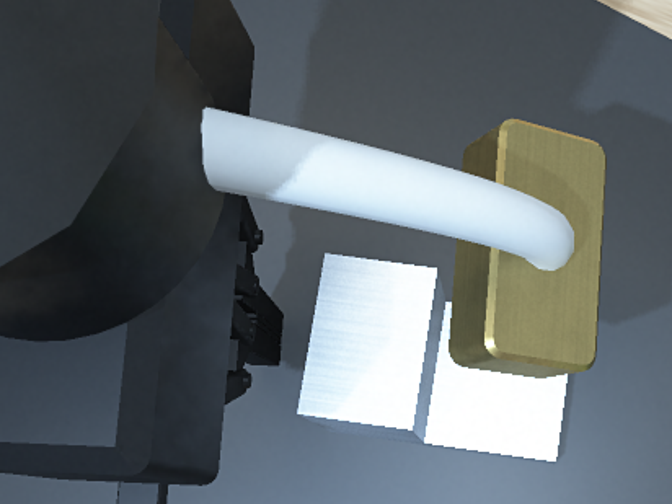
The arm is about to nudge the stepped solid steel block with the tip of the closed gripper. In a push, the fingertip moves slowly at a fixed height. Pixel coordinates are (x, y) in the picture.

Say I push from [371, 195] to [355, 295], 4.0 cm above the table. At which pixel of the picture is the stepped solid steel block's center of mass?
[405, 362]

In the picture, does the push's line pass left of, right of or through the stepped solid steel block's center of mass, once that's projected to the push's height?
Left of it

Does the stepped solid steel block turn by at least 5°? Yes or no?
Yes
